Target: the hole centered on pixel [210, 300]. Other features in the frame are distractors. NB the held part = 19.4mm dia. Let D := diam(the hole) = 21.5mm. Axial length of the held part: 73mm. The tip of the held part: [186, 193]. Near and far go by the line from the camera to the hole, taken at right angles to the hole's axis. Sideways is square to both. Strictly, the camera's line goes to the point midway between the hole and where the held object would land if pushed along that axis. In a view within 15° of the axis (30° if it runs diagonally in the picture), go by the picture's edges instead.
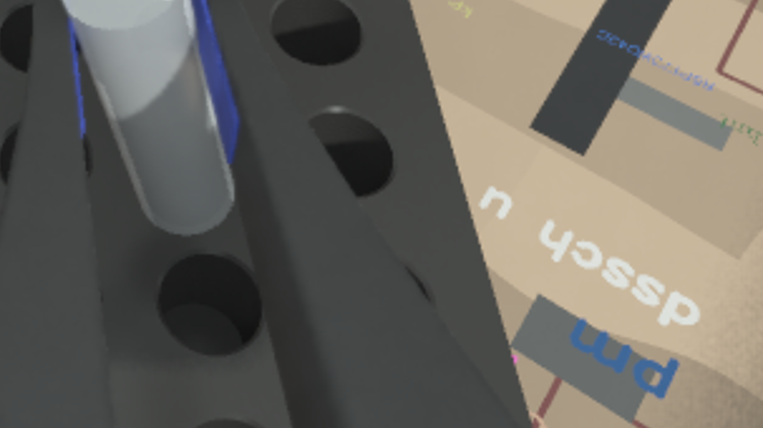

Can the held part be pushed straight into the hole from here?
Not yet. Swing the held part's upper end 12 deg right, pivoting on its tip. Move the held part 9 mm right and 13 mm to the near side. Then slide it straight in.
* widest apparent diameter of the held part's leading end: 86 px
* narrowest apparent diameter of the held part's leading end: 77 px
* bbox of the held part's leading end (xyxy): [144, 155, 230, 232]
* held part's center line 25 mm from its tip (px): [168, 132]
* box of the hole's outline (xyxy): [159, 252, 262, 351]
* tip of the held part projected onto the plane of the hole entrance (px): [179, 234]
